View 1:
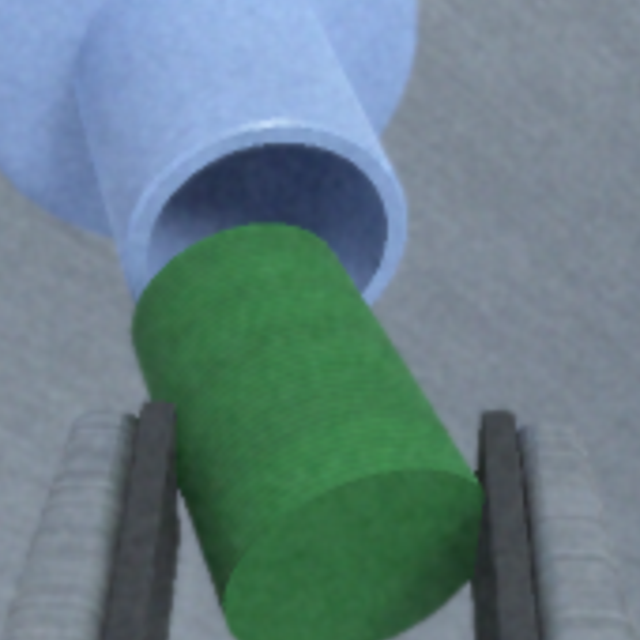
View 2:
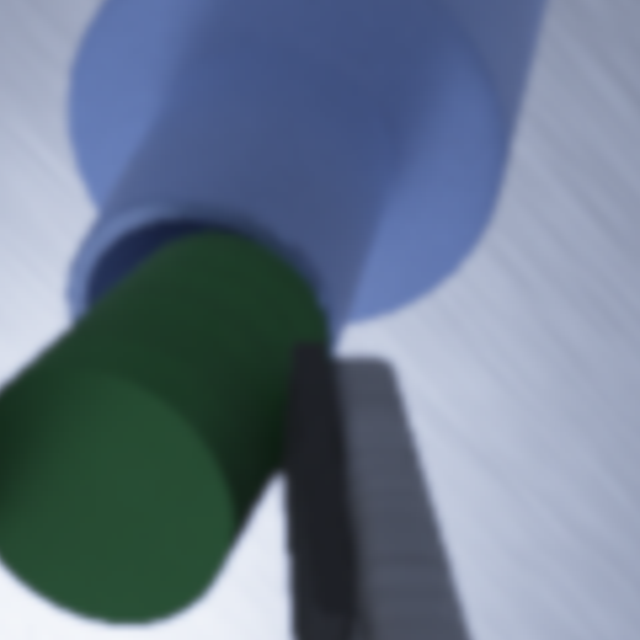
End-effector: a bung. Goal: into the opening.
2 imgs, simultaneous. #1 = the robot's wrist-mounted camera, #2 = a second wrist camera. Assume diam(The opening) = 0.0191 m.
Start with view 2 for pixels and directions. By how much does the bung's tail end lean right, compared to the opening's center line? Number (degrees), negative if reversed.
-8
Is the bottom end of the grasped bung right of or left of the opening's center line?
right
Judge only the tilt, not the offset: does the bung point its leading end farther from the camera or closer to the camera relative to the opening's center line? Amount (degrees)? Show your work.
Leading end at (227, 335)
20 mm back along its center line: (127, 458)
If it were straight, that would be at (158, 495)
The difference has a component of 18.9 px closer to the camera
At about 10.99 px/mm, that's 18.9 / 10.99 = 1.7 mm
Its tail end leans asin(1.7 / 20) = 5° that way, so its leading end points farther from the camera
Answer: farther, 5°
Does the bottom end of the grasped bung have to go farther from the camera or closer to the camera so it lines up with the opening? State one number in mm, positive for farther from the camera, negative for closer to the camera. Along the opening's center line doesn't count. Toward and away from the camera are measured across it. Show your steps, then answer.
View 2: leading end at (227, 335), opening at (198, 321)
View 1: leading end at (238, 309), opening at (268, 248)
Let g be the gap along the axis, d the offset away from view 2's camera, and s the offset to the right in view 2
s ≈ 2.6 mm
In view 2 it looks 0.1 mm out along the axis: 0.6 g + 0.8 d - 0.01 s = 0.1
In view 1 it looks 3.5 mm out along the axis: 0.61 g - 0.66 d - 0.44 s = 3.5
Solving: g = 4.3 mm, d = -3.1 mm
Answer: 3.1
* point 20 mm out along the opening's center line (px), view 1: (331, 411)
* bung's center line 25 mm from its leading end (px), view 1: (355, 557)
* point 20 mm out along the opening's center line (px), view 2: (128, 472)
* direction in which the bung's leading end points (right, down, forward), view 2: [0.37, -0.41, 0.83]
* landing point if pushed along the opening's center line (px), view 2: (240, 305)
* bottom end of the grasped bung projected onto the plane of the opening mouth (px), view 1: (226, 276)
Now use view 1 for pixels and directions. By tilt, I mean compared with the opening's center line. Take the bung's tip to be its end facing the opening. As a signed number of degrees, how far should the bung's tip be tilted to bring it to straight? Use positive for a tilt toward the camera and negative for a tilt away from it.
-9°
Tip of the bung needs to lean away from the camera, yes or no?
Yes
